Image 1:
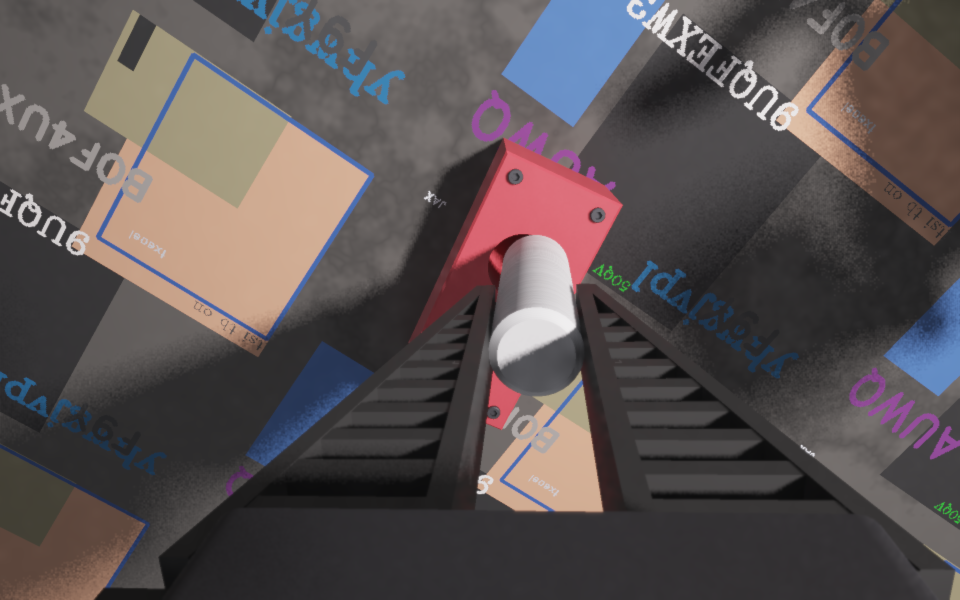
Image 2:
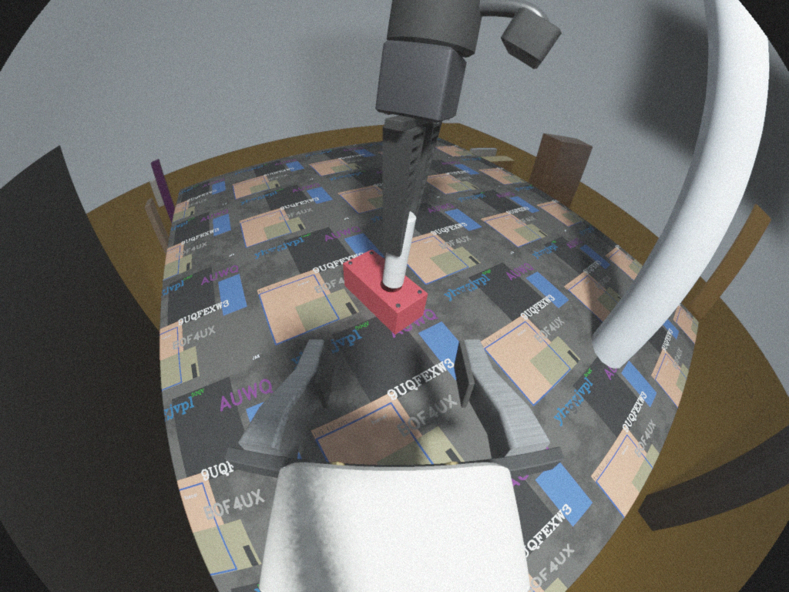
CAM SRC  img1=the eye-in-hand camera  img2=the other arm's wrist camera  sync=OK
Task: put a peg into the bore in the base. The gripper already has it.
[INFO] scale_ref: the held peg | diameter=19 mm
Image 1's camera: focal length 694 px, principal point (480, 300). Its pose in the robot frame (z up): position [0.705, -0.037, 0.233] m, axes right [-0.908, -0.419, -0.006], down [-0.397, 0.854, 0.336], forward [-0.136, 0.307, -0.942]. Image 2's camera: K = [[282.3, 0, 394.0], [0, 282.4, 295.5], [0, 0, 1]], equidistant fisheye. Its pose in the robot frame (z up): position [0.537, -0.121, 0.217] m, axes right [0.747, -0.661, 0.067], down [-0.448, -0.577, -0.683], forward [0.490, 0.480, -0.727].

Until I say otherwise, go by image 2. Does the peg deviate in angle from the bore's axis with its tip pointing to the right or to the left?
Left
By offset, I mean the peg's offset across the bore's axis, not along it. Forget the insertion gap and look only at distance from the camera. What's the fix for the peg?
Move it away from the camera.
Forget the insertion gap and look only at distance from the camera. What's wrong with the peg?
Too close to the camera.
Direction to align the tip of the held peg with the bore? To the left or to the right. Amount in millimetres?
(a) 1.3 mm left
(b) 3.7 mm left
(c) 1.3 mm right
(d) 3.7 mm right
a
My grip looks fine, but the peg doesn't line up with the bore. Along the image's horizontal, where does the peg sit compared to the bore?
To the right of it.
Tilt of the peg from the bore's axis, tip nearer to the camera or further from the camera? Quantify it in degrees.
Nearer, 3°
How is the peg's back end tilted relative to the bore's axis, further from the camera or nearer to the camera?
Further
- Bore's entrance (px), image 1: (522, 267)
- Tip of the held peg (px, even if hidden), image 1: (535, 265)
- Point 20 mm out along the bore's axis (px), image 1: (526, 289)
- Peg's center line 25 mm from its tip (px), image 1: (535, 290)
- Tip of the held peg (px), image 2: (392, 282)
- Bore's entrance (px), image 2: (391, 284)
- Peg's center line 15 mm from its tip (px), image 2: (394, 269)
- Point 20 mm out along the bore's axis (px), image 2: (392, 268)
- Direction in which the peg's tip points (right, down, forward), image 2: [-0.13, 0.71, 0.69]
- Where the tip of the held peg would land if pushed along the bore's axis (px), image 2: (392, 287)
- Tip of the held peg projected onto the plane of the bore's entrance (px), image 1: (533, 259)
